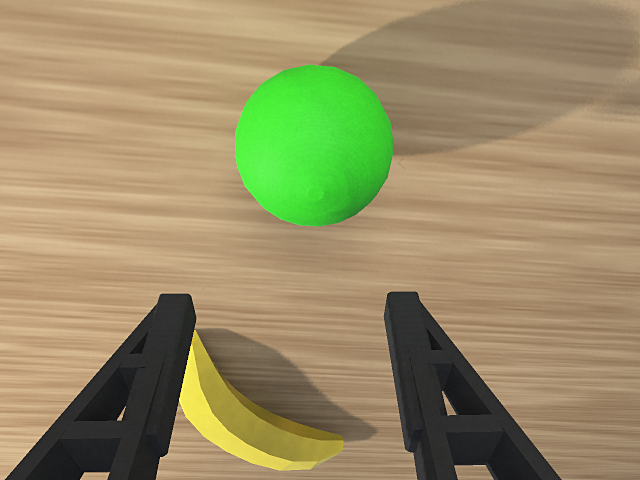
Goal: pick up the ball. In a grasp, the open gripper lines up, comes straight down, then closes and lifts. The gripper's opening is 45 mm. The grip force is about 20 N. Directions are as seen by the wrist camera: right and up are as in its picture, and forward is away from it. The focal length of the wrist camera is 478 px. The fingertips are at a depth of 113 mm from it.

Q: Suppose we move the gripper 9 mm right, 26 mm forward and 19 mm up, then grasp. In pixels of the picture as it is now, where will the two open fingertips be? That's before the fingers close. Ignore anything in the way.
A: (250, 229) and (405, 228)

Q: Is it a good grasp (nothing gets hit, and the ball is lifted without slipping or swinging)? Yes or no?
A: No

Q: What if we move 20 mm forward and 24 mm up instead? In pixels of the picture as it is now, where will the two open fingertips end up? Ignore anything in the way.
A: (213, 209) and (375, 209)

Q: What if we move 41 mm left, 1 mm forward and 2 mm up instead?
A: (22, 297) and (213, 296)
